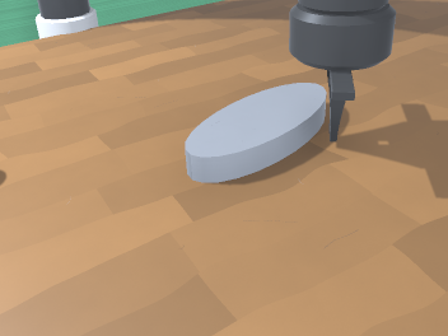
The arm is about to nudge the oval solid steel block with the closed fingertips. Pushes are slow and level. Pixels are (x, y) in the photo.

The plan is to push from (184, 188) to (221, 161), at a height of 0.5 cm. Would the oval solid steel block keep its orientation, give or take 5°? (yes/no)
yes
